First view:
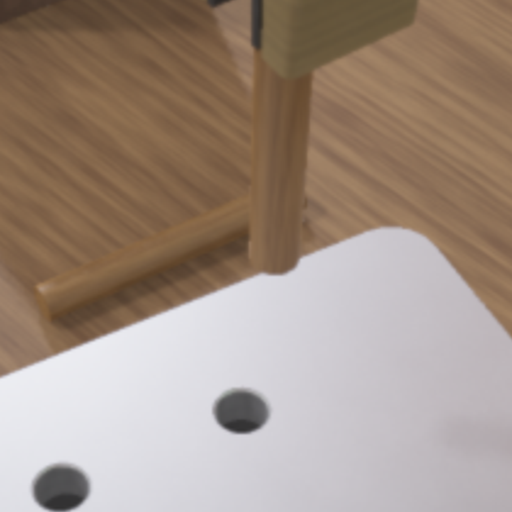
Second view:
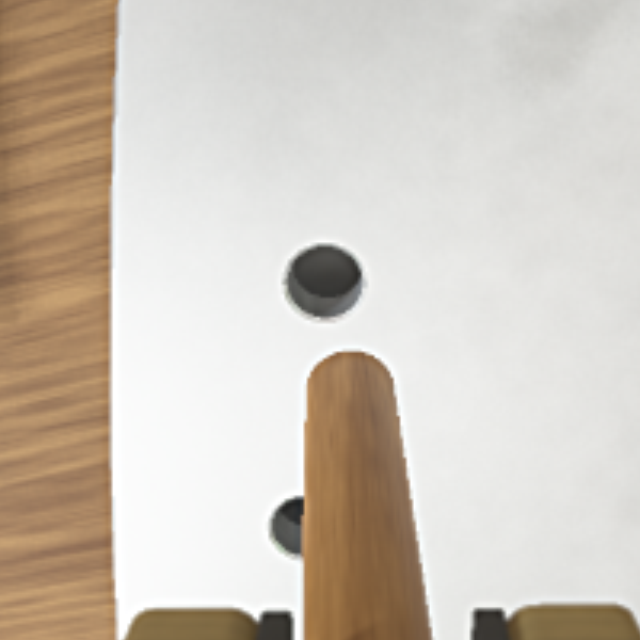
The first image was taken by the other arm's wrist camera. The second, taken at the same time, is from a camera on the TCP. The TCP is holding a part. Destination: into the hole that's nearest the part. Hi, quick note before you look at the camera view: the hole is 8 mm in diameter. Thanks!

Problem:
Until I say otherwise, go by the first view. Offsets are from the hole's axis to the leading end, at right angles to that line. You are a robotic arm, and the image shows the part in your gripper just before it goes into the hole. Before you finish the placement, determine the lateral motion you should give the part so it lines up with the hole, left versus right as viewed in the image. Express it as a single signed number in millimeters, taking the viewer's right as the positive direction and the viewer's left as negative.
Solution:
-3.9 mm

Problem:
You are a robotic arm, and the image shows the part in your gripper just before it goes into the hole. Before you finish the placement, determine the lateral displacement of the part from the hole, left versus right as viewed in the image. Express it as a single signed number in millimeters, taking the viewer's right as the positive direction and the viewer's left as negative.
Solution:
+3.9 mm

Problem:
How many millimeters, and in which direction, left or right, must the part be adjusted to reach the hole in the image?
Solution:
3.9 mm, left

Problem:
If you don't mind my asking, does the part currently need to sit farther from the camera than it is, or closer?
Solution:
farther

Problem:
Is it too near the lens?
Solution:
Yes

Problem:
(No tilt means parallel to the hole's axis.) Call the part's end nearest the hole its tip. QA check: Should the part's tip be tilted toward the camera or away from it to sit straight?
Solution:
The tip should be tilted 3.4° toward the camera.

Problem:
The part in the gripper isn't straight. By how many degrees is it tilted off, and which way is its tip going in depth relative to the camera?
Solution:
3.4°, tip away from the camera

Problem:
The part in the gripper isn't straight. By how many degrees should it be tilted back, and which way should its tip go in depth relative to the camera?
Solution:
3.4°, tip toward the camera
